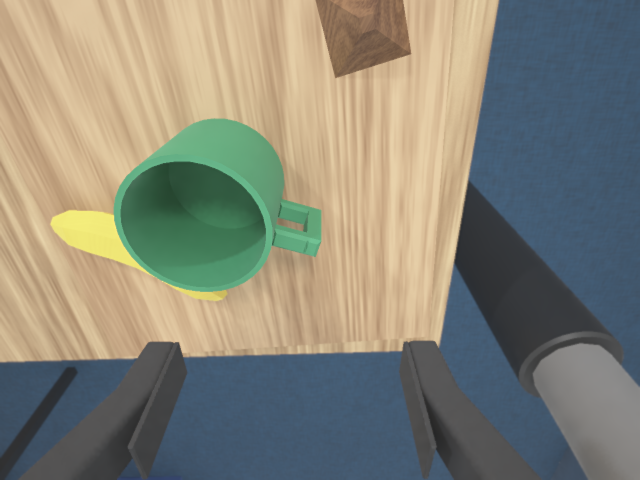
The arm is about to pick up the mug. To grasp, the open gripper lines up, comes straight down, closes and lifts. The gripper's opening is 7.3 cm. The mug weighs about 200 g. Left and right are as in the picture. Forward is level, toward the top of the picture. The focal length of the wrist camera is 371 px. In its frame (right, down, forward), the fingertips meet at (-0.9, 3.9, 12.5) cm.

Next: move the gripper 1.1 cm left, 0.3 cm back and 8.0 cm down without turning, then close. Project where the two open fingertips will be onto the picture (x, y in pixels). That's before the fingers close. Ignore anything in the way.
(211, 242) and (350, 241)

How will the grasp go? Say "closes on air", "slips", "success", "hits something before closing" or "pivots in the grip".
closes on air

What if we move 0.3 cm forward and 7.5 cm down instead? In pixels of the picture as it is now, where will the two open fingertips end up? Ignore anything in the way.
(229, 236) and (373, 236)

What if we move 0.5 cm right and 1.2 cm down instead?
(208, 331) and (409, 331)

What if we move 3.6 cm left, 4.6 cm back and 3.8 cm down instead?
(151, 363) and (301, 362)

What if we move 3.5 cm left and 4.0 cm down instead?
(132, 284) and (302, 283)

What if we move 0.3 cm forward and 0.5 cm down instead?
(187, 339) and (399, 338)

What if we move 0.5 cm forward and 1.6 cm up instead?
(162, 387) and (413, 387)

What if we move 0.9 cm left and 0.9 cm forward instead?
(150, 338) and (375, 337)

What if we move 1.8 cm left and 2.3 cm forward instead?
(109, 305) and (348, 304)
